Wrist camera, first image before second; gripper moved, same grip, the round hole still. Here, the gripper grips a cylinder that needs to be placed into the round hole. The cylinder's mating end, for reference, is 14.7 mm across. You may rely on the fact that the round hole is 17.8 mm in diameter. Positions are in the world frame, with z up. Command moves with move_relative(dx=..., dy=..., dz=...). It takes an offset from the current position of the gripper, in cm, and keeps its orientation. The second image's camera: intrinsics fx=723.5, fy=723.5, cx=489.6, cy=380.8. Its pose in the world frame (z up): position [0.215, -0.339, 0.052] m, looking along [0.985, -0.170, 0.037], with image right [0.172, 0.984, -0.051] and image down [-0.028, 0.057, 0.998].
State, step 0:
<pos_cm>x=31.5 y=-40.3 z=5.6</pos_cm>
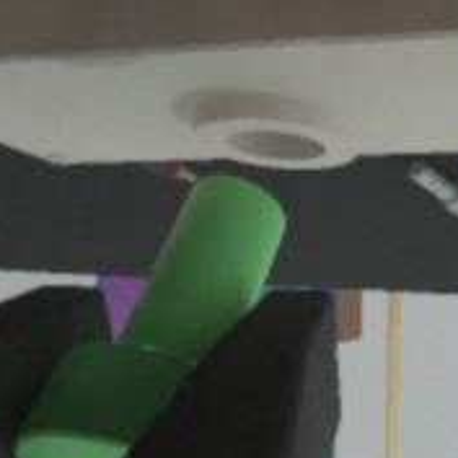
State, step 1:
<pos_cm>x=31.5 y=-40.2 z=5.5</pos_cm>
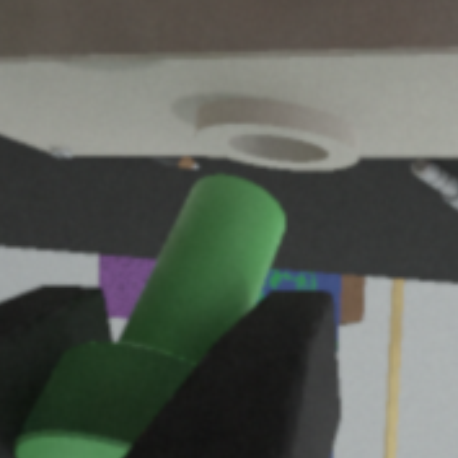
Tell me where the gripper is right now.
x=31.5 y=-40.2 z=5.5

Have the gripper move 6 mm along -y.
move_relative(dx=0.0, dy=-0.6, dz=0.0)
